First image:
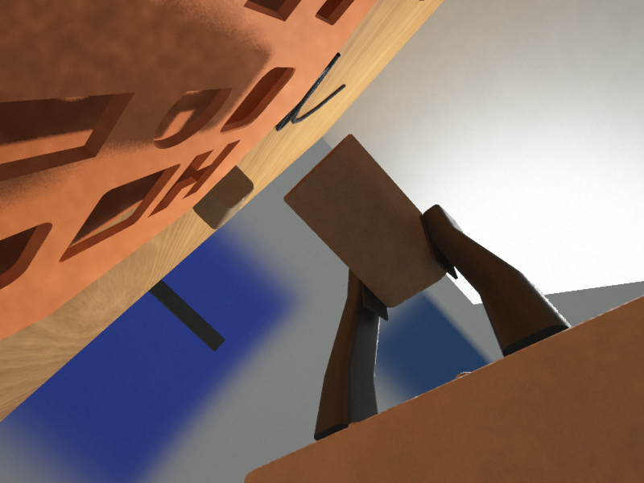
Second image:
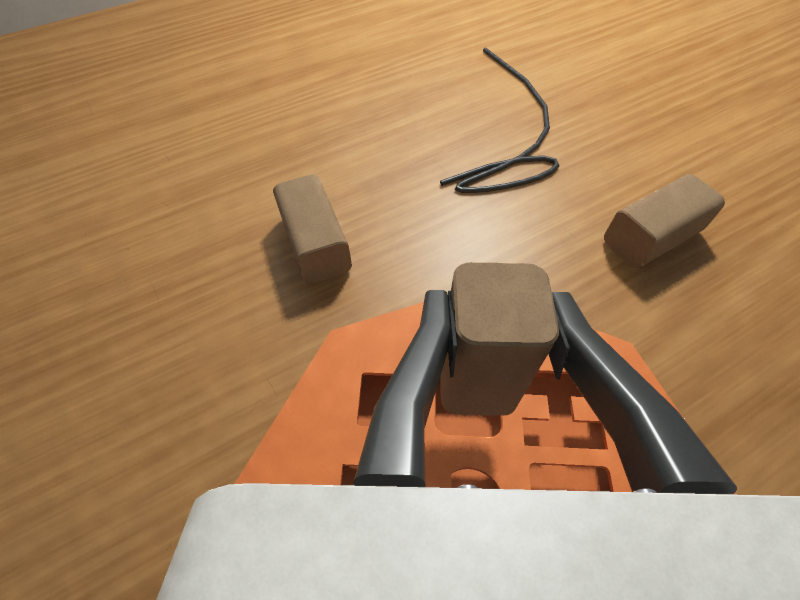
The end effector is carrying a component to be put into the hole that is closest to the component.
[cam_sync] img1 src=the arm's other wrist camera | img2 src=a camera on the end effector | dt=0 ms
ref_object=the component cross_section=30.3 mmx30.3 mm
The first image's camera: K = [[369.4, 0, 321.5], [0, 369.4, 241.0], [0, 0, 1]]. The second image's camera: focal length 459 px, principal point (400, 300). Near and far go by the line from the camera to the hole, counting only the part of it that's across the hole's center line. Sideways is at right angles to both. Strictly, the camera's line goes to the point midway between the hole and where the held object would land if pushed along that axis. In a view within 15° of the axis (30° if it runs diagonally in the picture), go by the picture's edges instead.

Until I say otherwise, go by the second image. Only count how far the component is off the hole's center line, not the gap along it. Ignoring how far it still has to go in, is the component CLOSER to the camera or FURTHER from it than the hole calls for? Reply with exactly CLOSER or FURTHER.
CLOSER
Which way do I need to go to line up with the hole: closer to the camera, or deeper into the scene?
Deeper into the scene.
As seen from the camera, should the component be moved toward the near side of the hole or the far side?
far
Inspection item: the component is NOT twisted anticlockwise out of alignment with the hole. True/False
False
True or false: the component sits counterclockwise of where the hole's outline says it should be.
True.
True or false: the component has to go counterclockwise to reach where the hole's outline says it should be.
False.
